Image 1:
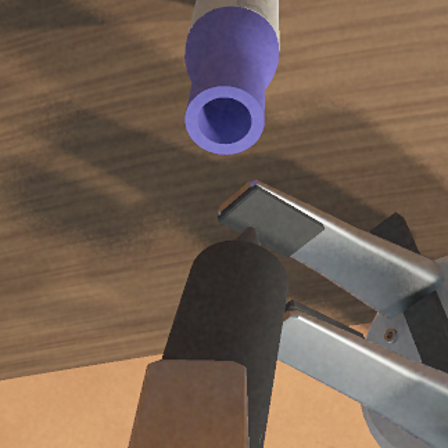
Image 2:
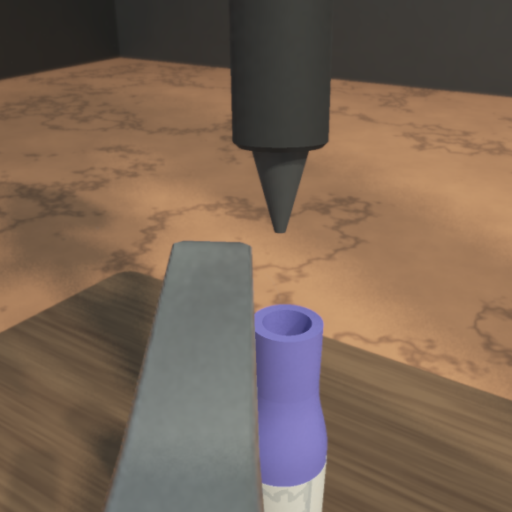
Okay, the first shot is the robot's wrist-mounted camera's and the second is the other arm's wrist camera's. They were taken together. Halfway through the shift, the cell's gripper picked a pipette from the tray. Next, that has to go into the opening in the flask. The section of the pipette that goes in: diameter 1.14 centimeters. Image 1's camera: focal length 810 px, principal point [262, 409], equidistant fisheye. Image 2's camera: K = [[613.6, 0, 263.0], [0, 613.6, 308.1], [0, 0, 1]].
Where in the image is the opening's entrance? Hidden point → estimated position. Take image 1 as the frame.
[224, 121]
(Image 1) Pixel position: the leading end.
[250, 231]
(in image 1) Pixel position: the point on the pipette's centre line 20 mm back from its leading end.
[236, 289]
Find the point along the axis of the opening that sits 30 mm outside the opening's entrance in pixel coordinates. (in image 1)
[217, 194]
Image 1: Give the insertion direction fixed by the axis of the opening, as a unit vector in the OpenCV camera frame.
[0.01, -0.75, 0.66]
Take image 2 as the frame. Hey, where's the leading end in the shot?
[280, 231]
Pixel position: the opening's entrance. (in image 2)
[287, 322]
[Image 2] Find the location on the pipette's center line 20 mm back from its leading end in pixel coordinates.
[280, 128]
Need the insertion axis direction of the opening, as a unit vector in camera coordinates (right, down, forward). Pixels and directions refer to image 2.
[-0.02, 0.87, 0.50]
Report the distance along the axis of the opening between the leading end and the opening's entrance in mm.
28.2 mm
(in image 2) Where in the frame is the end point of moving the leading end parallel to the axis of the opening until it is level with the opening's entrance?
[276, 349]
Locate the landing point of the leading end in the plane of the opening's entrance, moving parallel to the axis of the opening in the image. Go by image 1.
[253, 160]
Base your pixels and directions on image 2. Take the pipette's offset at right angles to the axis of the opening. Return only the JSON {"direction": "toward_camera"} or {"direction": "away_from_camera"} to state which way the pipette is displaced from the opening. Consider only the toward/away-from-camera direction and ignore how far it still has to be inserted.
{"direction": "toward_camera"}
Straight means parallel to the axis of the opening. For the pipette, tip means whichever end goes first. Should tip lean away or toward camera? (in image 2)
away
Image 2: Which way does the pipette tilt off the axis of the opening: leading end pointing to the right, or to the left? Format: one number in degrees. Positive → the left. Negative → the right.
-2
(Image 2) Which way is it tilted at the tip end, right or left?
right
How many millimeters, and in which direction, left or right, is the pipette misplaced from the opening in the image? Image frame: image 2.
2.3 mm, left
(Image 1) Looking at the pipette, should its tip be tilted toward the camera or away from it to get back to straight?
toward
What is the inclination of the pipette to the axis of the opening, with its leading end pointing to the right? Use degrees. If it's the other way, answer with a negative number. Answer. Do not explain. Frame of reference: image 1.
6
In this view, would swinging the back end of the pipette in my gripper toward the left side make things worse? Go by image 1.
Yes
